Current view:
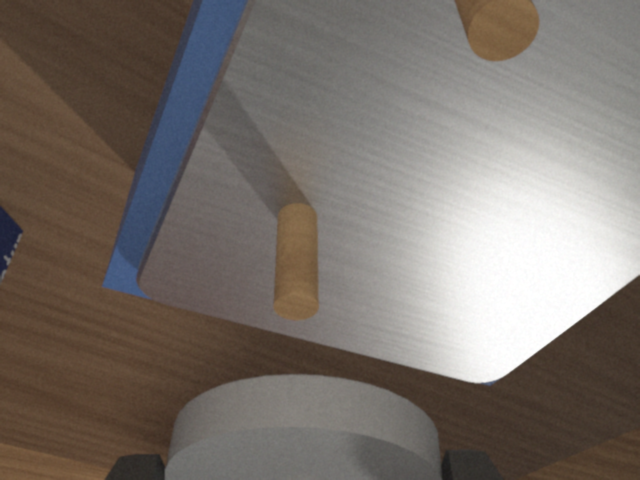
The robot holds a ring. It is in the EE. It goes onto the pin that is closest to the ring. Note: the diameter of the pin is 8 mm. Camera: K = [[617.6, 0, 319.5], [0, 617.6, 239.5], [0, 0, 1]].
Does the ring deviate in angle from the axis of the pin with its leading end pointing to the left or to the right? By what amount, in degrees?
3° right

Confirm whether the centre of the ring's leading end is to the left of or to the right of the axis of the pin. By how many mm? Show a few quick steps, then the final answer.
Leading end at (306, 440), pin at (296, 307)
Gap along the axis ≈ 24.9 mm
Pushed straight on, it lands at (306, 303)
Its miss has a component of 10.2 px to the right
Scale that way ≈ 5.73 px/mm
Offset = 10.2 / 5.73 = 1.8 mm
Answer: 1.8 mm right

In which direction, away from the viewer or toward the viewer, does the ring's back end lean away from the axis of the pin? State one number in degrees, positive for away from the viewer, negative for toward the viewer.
0

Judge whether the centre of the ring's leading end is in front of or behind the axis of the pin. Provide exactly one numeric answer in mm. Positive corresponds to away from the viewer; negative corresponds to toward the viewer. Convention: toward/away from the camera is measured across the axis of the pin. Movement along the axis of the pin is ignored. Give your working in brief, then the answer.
Leading end at (306, 440), pin at (296, 307)
Gap along the axis ≈ 24.9 mm
Pushed straight on, it lands at (306, 303)
Its miss has a component of 3.7 px toward the viewer
Scale that way ≈ 3.43 px/mm
Offset = 3.7 / 3.43 = 1.1 mm
Answer: -1.1
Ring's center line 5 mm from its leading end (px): (304, 474)
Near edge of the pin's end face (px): (296, 293)
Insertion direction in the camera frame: [-0.01, -0.74, 0.68]
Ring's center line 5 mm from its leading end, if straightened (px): (306, 474)
